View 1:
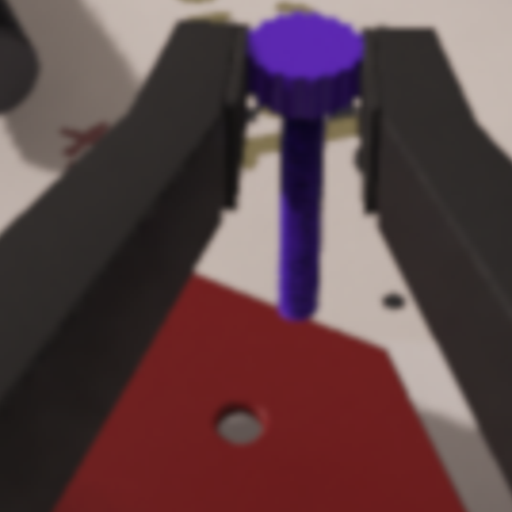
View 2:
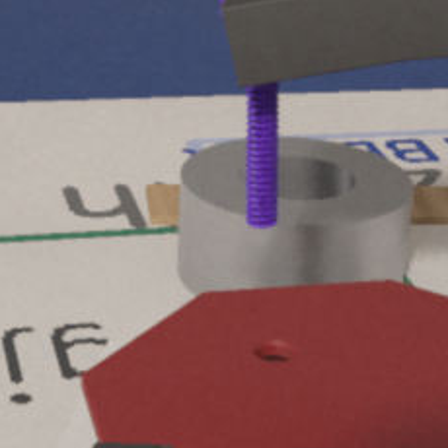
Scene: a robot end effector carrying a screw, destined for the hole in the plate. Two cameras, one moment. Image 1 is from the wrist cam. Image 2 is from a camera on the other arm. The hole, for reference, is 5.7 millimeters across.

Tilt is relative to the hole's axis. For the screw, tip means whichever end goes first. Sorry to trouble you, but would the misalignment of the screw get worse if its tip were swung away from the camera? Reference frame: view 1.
No
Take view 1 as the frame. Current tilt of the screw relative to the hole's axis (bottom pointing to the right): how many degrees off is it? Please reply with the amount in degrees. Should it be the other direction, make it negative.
0
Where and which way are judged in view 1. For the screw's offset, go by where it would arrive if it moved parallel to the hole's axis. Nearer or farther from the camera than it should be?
farther
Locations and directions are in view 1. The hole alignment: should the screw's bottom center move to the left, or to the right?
Left
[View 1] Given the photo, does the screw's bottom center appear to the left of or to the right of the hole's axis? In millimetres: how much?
7 mm right
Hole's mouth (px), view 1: [240, 422]
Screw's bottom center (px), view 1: [298, 307]
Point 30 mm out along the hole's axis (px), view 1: [237, 259]
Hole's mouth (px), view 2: [275, 351]
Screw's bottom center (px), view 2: [262, 222]
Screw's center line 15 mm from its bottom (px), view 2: [262, 129]
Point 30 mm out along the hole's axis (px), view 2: [288, 169]
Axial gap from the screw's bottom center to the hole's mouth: 18 mm
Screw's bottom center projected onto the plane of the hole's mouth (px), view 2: [255, 328]
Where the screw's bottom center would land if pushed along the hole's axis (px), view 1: [295, 401]
